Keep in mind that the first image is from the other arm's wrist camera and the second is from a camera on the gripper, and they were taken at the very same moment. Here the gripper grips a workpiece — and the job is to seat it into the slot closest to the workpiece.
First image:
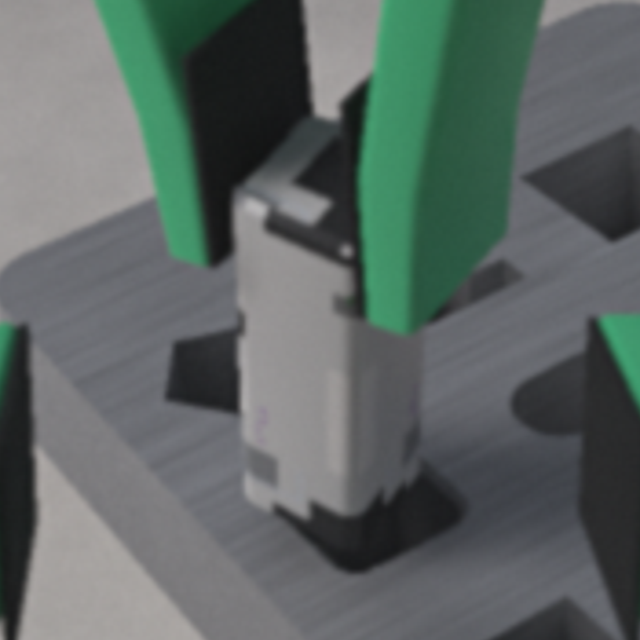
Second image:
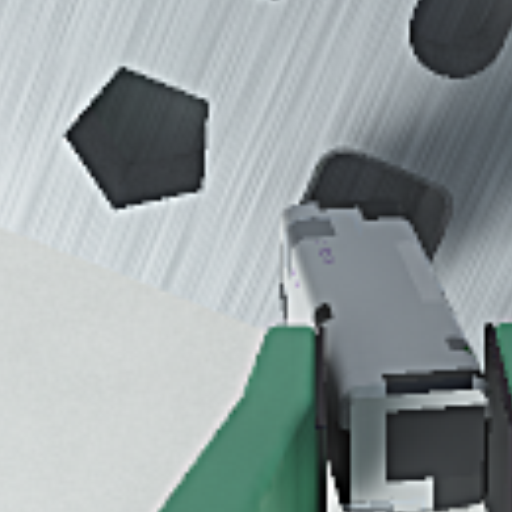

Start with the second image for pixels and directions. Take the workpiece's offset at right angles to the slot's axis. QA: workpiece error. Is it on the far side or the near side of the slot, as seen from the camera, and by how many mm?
Far side, 2 mm

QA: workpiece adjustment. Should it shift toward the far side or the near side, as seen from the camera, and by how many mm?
Near side, 2 mm

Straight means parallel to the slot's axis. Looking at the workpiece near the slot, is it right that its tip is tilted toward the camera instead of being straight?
Yes

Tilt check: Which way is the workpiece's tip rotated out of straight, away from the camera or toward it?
The tip is rotated 5.6° toward the camera.

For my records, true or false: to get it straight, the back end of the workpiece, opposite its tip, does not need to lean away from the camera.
True

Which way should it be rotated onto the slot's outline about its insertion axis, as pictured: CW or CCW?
CW

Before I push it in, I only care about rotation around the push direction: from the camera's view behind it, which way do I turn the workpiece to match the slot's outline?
Clockwise

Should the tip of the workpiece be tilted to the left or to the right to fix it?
The tip should be tilted to the right.

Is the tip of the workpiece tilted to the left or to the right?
The tip is tilted to the left.

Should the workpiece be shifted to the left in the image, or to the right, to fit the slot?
It should be shifted to the right.

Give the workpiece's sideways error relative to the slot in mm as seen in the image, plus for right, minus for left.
-4 mm

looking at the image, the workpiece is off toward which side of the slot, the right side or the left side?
the left side
